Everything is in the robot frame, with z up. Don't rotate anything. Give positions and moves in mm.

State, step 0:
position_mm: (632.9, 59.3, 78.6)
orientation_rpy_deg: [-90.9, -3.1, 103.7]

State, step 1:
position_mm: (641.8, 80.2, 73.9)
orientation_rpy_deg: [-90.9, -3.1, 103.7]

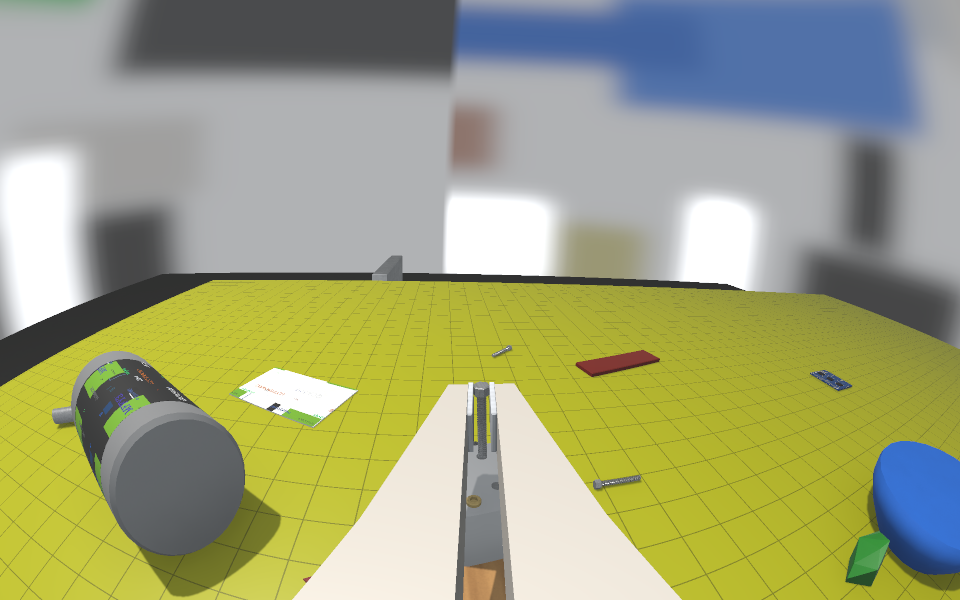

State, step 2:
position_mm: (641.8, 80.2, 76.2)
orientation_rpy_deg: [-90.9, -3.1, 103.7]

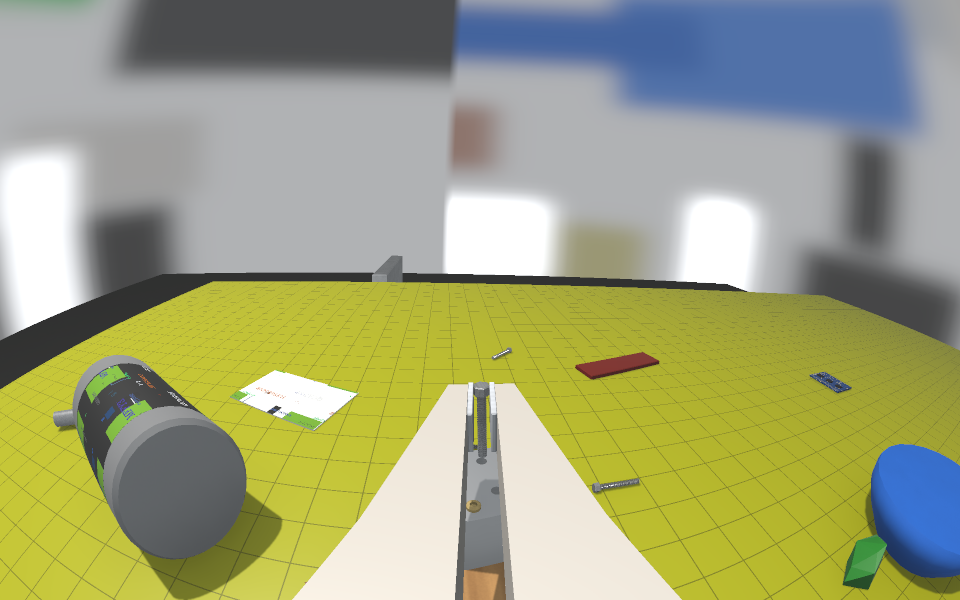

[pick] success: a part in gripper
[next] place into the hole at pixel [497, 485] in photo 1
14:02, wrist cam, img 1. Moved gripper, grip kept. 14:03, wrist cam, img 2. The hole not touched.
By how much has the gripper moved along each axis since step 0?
(8.9, 20.9, -2.4)
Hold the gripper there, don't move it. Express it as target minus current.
(0.0, 0.0, 0.0)
